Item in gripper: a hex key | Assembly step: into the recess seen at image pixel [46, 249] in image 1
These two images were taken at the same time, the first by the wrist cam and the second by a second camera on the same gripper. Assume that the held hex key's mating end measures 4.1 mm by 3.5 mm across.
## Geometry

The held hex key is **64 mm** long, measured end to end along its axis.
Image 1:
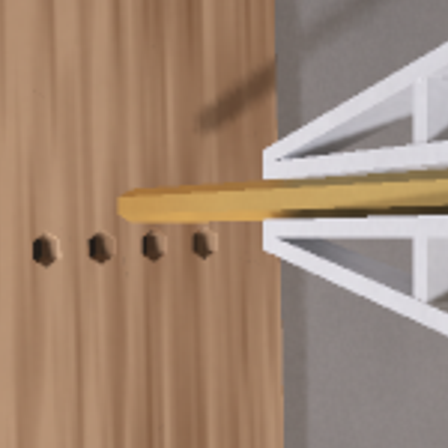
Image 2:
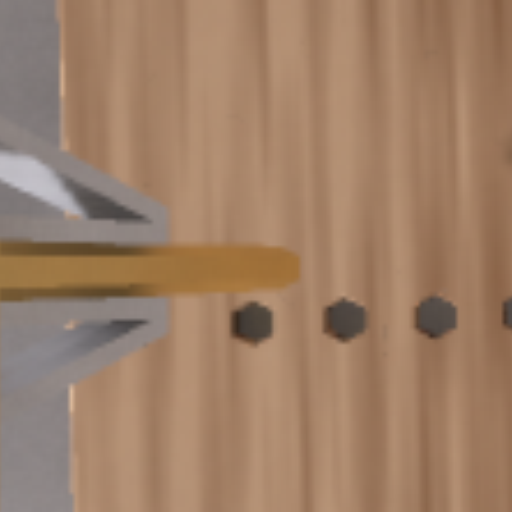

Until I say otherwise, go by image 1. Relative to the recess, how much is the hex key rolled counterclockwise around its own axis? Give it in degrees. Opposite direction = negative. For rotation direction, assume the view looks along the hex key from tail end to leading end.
-1.9
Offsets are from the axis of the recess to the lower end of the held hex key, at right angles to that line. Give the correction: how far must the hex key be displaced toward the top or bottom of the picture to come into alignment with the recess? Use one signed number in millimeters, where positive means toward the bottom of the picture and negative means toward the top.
+5 mm
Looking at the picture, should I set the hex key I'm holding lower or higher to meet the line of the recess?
lower
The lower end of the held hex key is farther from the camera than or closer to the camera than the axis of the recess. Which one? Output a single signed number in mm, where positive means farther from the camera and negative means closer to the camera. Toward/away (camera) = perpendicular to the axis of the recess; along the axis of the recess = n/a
4
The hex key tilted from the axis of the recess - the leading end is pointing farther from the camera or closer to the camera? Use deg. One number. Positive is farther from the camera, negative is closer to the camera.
8.8
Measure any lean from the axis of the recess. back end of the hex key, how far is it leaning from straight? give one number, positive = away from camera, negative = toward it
-8.8°
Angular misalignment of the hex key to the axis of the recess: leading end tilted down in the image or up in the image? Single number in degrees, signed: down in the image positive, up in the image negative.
0.0
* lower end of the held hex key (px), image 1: [130, 205]
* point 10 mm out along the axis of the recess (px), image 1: [90, 250]
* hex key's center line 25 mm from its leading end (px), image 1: [240, 201]
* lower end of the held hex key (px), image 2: [282, 268]
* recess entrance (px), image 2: [253, 323]
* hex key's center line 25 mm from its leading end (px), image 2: [181, 269]
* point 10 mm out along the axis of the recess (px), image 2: [234, 326]
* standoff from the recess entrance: 12 mm
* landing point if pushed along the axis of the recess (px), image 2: [301, 267]
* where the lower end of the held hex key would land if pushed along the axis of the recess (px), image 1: [75, 207]
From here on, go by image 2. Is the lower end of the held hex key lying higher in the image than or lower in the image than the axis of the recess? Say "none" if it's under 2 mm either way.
higher
